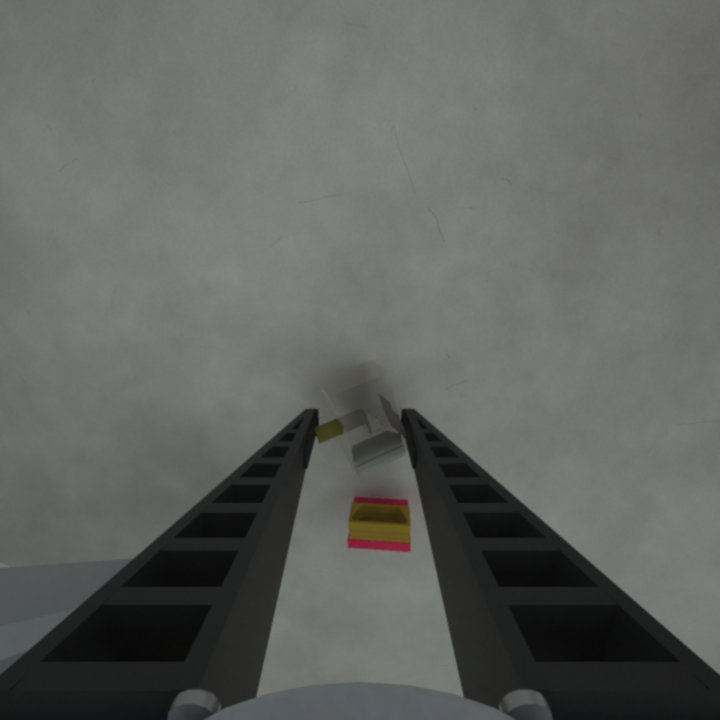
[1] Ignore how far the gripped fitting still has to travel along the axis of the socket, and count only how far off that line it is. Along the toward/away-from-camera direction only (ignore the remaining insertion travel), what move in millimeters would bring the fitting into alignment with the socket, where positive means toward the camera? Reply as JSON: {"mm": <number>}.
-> {"mm": 2}

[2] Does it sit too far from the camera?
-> Yes.

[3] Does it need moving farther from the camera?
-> No.

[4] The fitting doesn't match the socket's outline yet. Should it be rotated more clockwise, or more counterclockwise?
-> It should be rotated more clockwise.

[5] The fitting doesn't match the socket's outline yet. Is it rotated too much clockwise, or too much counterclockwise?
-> It's rotated too much counterclockwise.

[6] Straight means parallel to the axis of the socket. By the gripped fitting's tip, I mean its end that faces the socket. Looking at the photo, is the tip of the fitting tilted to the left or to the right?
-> To the right.

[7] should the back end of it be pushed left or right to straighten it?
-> right

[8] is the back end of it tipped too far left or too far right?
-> left
